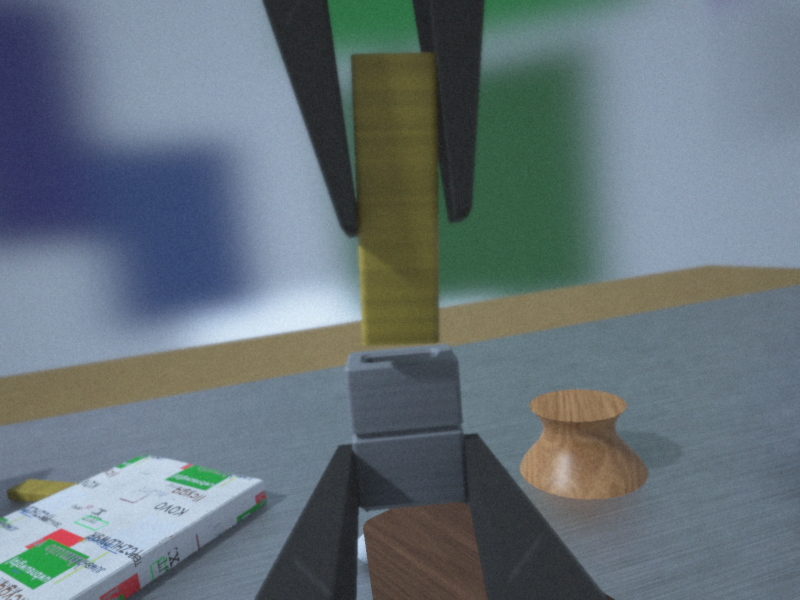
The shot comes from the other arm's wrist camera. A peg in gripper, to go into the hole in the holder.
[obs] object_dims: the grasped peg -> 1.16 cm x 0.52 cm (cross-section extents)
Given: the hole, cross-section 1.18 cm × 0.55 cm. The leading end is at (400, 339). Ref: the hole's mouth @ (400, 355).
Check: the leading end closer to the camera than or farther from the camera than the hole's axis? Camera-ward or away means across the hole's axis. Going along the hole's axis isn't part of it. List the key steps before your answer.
Leading end at (400, 339), hole at (400, 355)
Gap along the axis ≈ 3.6 mm
Pushed straight in, it lands at (402, 362)
Its miss has a component of 7.4 px closer to the camera
Scale that way ≈ 1.53 px/mm
Offset = 7.4 / 1.53 = 4.8 mm
=> closer

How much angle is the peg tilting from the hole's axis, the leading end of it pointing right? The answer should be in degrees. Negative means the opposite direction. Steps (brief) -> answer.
Leading end at (400, 339)
30 mm back along its center line: (395, 134)
If it were straight, that would be at (383, 137)
The difference has a component of 12.6 px right
At about 7.01 px/mm, that's 12.6 / 7.01 = 1.8 mm
Its tail end leans asin(1.8 / 30) = 3° that way, so its leading end points left
=> -3

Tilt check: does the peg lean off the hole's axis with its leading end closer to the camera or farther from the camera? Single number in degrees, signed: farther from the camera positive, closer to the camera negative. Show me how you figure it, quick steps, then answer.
Leading end at (400, 339)
30 mm back along its center line: (395, 134)
If it were straight, that would be at (383, 137)
The difference has a component of 3.5 px closer to the camera
At about 1.34 px/mm, that's 3.5 / 1.34 = 2.6 mm
Its tail end leans asin(2.6 / 30) = 5° that way, so its leading end points farther from the camera
=> 5

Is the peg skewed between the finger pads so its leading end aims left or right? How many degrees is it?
left, 7°
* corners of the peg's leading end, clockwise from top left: (363, 336), (436, 333), (440, 343), (362, 345)
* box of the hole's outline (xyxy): [363, 348, 438, 362]
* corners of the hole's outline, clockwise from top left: (364, 354), (434, 348), (438, 355), (363, 362)
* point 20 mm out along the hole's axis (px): (389, 231)
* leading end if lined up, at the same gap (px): (398, 333)
